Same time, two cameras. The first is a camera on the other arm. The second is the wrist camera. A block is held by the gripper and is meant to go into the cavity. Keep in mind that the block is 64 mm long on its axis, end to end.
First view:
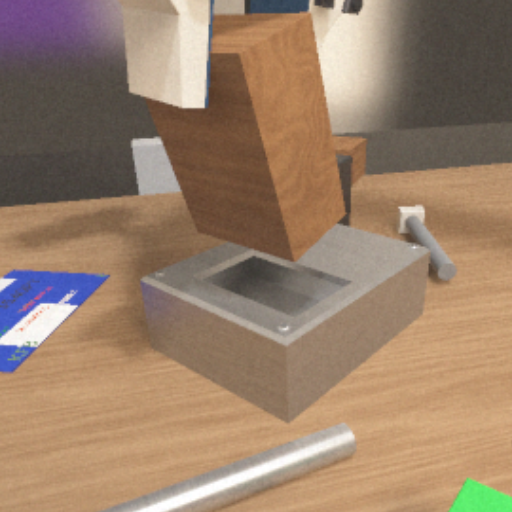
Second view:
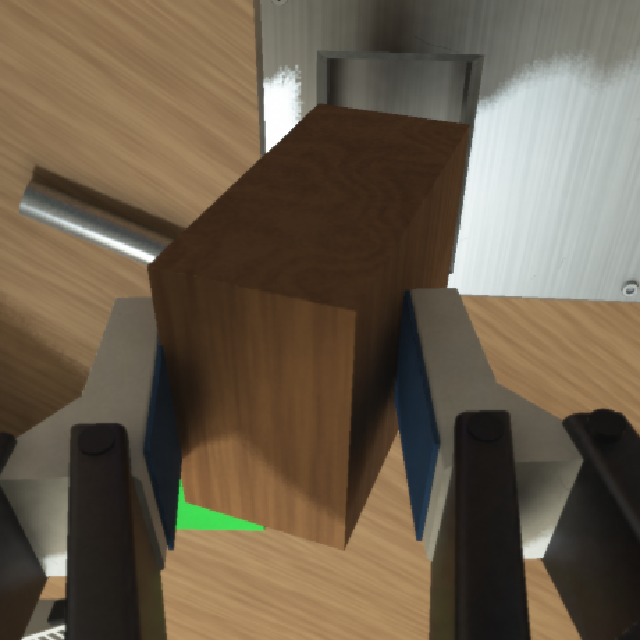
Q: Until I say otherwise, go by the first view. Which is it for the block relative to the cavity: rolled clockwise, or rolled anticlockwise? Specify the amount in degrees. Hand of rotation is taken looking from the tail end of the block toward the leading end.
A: 0°
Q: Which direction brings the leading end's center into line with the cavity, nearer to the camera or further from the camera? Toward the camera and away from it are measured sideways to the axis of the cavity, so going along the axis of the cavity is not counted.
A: Further
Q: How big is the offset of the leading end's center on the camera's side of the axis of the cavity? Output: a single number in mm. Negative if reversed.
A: 1.8
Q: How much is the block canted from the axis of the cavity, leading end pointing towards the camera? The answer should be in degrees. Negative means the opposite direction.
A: -12
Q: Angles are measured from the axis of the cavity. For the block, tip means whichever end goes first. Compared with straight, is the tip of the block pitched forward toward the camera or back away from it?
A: The tip is pitched back away from the camera.
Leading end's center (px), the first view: (269, 223)
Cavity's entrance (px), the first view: (271, 278)
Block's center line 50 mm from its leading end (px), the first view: (228, 80)
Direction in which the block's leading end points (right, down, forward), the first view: [0.20, 0.73, 0.65]
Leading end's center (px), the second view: (384, 228)
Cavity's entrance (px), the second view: (391, 173)
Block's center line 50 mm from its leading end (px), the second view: (290, 369)
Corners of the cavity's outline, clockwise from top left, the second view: (326, 61), (473, 65), (445, 267), (324, 262)
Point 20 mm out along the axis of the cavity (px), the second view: (391, 216)
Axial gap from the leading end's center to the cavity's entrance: 22.7 mm
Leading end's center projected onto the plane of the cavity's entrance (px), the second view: (385, 178)
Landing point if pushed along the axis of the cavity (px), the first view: (271, 281)
